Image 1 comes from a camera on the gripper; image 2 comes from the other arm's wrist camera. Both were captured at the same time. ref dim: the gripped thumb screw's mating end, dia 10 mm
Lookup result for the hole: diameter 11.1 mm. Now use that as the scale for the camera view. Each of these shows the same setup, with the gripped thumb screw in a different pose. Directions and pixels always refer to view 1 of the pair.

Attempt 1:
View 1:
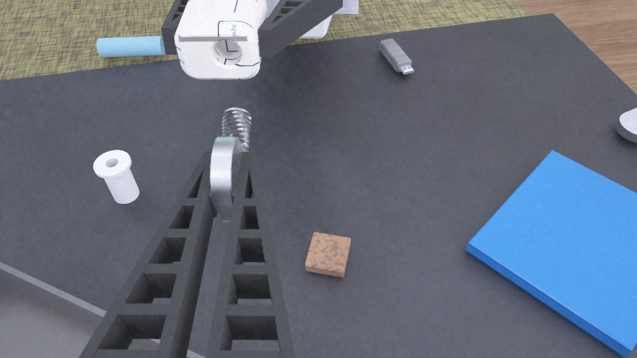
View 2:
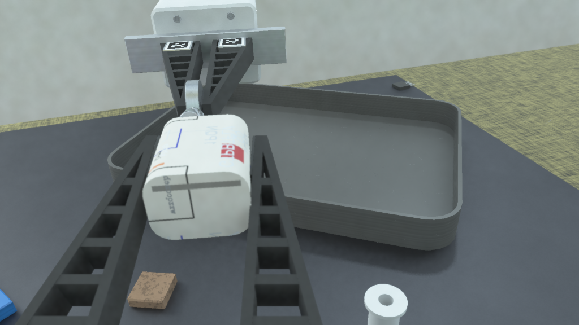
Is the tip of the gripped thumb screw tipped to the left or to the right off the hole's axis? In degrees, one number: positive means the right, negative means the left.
-5
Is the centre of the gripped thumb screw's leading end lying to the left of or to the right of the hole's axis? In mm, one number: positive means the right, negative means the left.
8.0
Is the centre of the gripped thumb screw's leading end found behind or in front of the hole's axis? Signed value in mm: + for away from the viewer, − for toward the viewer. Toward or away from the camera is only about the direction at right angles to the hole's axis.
3.9
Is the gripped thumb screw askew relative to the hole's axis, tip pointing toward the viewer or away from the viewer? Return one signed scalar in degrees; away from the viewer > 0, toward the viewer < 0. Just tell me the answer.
-16

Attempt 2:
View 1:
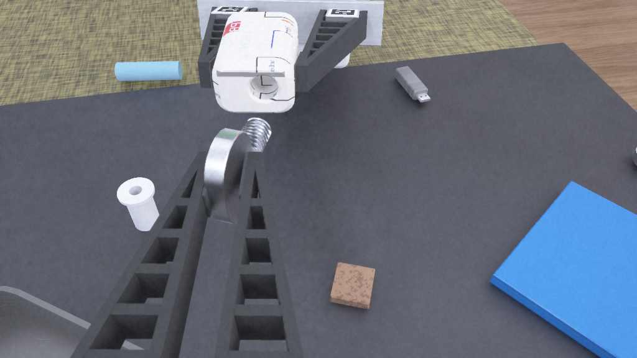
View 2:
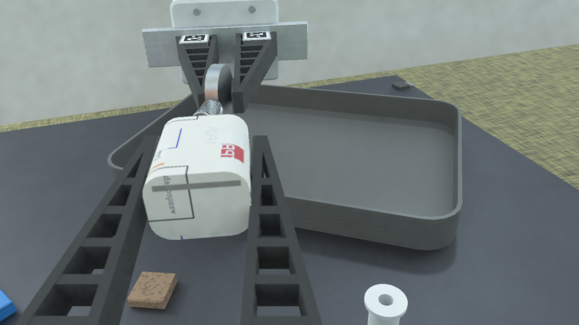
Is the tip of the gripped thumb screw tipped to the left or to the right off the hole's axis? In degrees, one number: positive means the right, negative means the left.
14
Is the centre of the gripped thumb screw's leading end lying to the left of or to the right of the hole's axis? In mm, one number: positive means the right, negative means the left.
0.4
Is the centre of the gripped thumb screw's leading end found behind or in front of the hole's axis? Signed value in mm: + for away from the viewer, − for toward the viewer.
2.6
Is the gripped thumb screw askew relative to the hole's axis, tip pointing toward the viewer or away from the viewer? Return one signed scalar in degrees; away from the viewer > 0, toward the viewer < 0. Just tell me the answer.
-4
